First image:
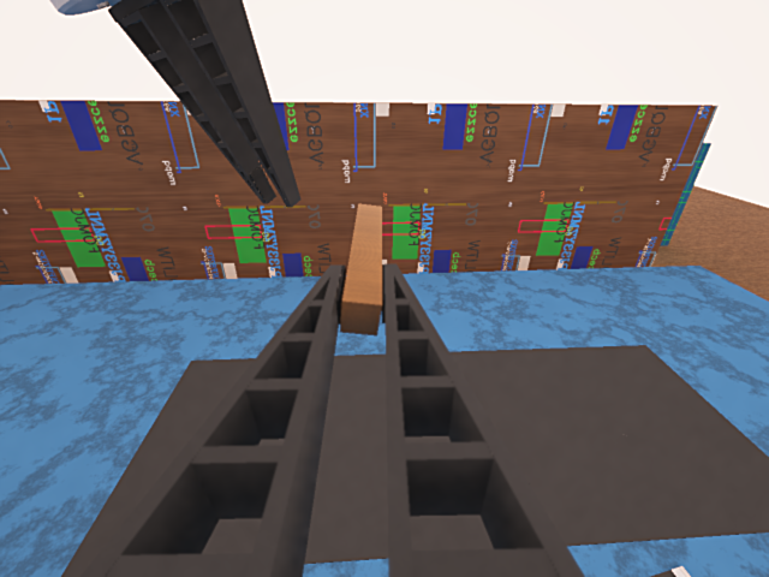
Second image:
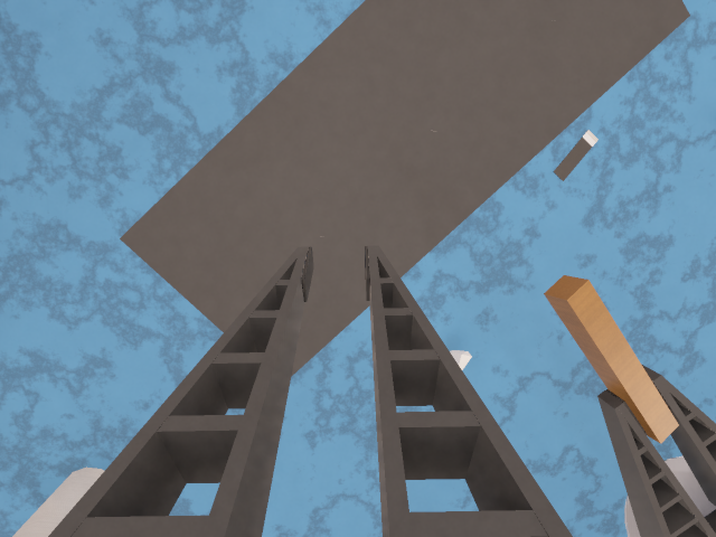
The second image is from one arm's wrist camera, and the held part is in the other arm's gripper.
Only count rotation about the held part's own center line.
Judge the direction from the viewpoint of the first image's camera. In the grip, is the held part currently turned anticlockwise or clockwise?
clockwise

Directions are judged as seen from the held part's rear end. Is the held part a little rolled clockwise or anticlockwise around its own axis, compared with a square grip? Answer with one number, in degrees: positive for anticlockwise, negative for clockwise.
-8

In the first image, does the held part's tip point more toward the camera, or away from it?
away

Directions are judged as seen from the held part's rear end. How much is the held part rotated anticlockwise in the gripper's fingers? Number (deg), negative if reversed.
-8

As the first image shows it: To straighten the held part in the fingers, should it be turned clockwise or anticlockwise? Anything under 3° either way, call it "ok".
anticlockwise
